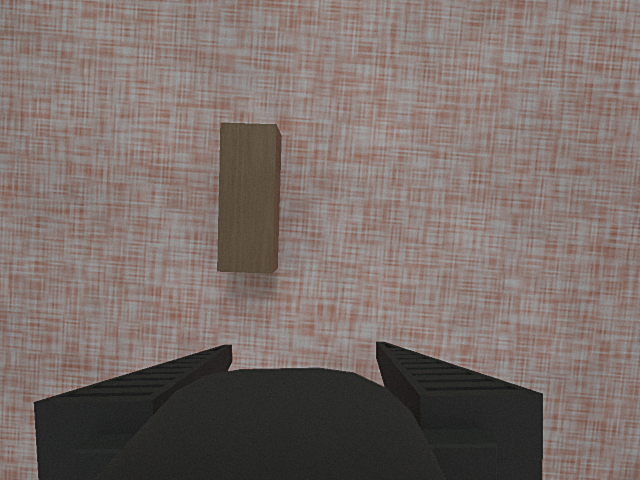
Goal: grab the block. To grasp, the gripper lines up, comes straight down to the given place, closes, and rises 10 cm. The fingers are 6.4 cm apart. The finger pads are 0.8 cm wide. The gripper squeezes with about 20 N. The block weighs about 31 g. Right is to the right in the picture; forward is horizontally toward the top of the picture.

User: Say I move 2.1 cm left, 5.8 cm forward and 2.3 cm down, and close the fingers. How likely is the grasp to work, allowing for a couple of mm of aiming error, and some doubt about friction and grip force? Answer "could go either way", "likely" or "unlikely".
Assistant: unlikely

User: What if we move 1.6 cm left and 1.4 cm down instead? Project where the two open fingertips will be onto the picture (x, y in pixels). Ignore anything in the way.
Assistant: (208, 341) and (338, 338)

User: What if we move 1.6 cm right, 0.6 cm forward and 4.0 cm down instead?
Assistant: (280, 314) and (391, 312)
